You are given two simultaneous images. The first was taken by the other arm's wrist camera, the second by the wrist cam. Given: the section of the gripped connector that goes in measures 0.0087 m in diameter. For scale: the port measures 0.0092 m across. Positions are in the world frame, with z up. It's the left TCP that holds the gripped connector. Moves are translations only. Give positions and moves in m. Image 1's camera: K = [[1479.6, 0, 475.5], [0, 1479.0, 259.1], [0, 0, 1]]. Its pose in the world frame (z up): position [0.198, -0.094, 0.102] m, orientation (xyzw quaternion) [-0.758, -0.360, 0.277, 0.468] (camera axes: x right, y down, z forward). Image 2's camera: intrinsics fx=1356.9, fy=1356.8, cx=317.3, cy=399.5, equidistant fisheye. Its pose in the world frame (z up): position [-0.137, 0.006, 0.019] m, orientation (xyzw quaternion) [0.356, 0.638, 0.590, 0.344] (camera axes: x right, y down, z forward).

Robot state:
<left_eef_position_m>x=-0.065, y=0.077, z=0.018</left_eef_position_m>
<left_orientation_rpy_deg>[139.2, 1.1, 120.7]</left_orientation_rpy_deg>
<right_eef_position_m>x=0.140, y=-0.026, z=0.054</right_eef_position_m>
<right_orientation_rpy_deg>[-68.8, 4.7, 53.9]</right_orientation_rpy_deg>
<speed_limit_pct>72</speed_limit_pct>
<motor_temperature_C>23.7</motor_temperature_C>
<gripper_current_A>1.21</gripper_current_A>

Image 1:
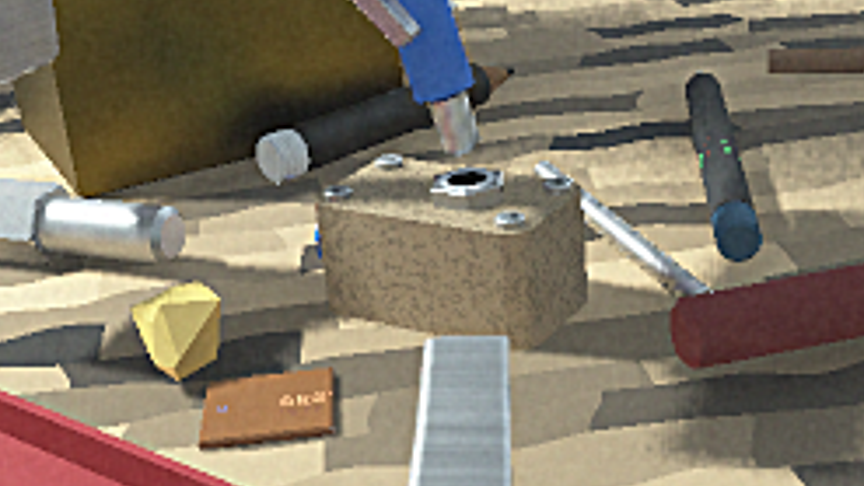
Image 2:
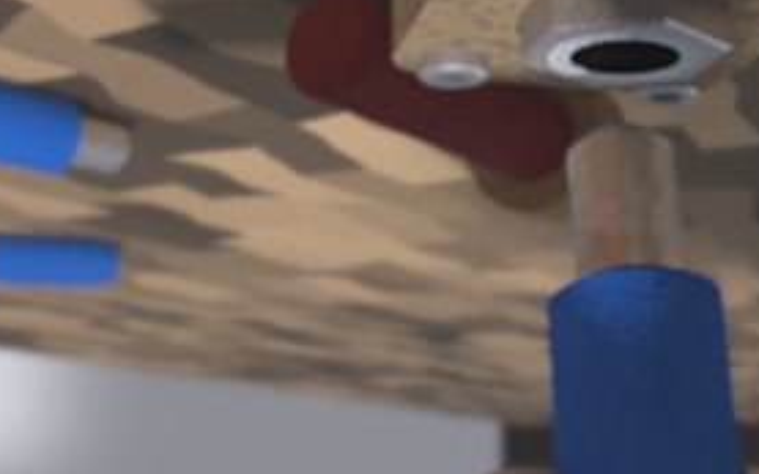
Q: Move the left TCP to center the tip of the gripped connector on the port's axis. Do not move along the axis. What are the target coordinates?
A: x=-0.066, y=0.077, z=0.018

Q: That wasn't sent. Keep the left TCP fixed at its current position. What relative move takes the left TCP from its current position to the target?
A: x=0.000, y=0.000, z=0.000
